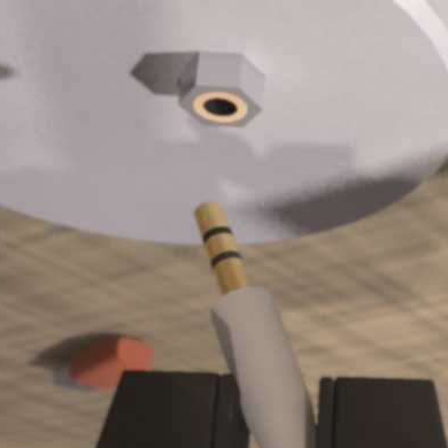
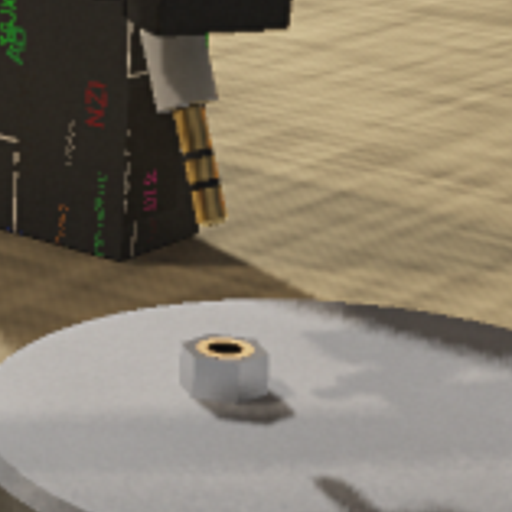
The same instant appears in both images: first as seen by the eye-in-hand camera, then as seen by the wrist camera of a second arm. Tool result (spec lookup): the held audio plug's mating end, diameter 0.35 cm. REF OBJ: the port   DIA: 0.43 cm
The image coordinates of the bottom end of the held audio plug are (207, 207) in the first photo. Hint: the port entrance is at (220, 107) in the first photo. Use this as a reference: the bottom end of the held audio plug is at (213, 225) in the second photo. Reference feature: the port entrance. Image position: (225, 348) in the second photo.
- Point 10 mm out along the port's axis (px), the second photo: (229, 266)
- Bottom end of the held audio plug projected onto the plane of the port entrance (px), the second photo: (206, 349)
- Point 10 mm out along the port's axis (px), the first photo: (213, 178)
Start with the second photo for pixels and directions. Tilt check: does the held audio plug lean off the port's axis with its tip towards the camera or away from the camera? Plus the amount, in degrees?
Towards, 18°
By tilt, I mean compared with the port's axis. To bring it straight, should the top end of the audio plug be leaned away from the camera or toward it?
Lean it 18 degrees toward the camera.
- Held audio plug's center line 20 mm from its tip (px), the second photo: (177, 54)
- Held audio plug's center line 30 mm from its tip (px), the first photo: (286, 432)
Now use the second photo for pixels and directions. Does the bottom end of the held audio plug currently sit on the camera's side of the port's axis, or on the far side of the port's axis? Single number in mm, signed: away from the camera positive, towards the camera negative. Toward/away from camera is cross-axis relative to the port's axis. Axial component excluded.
-1
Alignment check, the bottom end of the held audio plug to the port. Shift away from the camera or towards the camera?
Away
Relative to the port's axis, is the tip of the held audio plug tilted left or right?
Right
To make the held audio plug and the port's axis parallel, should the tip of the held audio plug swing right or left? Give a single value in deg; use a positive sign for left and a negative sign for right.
+15
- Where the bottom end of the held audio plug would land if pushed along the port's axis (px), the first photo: (218, 97)
